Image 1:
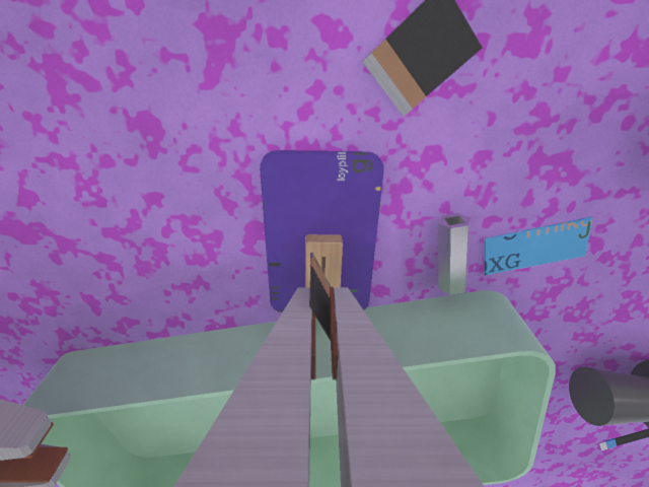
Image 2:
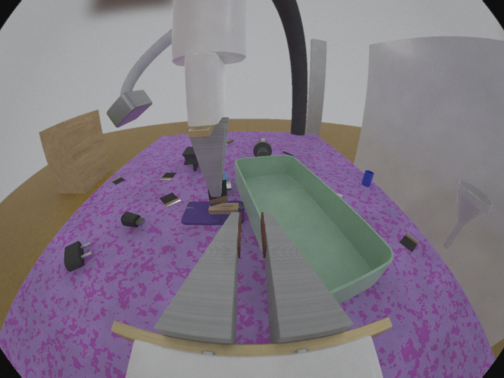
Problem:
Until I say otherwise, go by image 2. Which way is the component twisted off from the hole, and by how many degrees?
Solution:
Counterclockwise, 25°
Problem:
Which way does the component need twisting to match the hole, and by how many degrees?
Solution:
Clockwise, 25°
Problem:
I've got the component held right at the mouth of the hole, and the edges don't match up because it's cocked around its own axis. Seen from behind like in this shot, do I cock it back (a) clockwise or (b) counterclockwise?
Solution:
a
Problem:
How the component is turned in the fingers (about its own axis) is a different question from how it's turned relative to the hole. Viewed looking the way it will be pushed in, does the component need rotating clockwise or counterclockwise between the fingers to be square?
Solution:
clockwise
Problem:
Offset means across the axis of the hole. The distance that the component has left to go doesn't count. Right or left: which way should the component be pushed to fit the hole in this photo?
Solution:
It should be pushed to the right.
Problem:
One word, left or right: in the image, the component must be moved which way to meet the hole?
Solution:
right
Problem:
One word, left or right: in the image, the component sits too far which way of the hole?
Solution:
left
